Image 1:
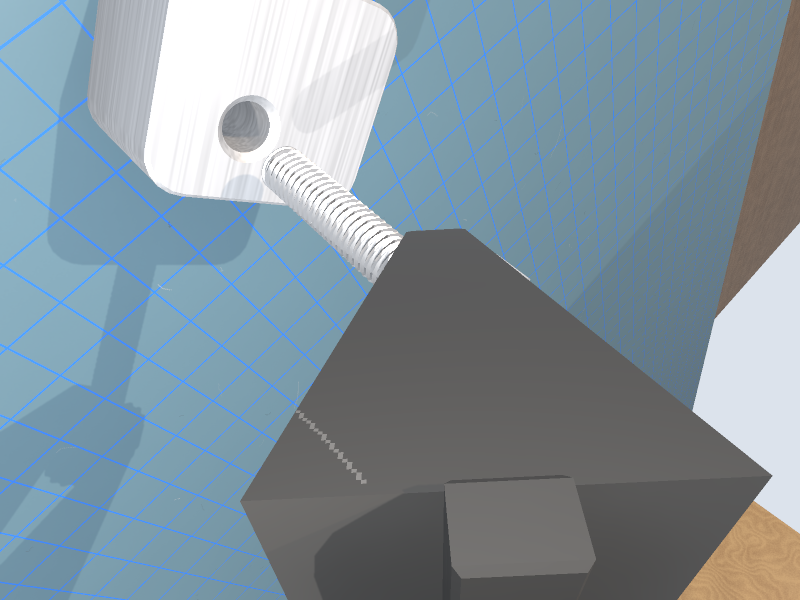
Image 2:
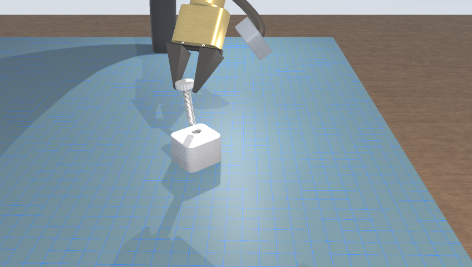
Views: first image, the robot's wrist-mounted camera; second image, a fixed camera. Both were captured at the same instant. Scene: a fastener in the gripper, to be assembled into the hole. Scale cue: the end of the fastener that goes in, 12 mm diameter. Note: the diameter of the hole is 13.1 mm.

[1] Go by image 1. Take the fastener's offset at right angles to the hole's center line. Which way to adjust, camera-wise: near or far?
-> Near.
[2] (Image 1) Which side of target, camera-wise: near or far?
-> Far.
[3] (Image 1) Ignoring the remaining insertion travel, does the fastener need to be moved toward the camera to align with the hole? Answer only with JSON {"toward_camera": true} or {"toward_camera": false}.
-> {"toward_camera": true}
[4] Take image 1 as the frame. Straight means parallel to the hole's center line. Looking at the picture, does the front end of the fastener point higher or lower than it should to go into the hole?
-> higher
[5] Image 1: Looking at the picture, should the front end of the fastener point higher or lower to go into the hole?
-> lower
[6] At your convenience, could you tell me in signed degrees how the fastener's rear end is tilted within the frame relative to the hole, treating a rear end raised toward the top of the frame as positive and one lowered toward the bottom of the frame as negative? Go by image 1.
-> -4°
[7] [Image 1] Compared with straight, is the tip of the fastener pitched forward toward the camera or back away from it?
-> The tip is pitched forward toward the camera.
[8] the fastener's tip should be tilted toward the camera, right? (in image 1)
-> no
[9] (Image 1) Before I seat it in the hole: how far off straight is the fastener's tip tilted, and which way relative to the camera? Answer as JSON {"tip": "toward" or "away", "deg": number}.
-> {"tip": "toward", "deg": 6}
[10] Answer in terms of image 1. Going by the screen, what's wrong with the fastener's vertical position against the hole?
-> It's low
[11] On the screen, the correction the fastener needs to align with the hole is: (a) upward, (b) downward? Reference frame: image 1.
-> (a) upward
